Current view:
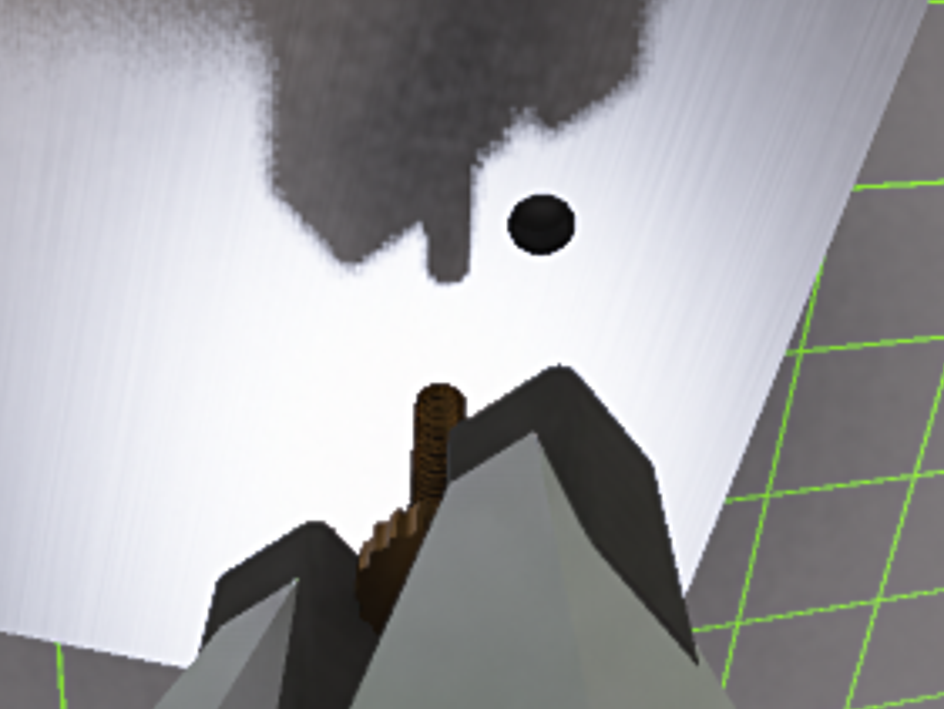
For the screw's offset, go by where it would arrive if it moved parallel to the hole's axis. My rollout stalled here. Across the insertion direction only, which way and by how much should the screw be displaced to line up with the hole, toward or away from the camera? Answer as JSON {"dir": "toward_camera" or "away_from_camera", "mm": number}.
{"dir": "toward_camera", "mm": 9.5}
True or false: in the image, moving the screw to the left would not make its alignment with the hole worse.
False
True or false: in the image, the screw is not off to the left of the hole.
False
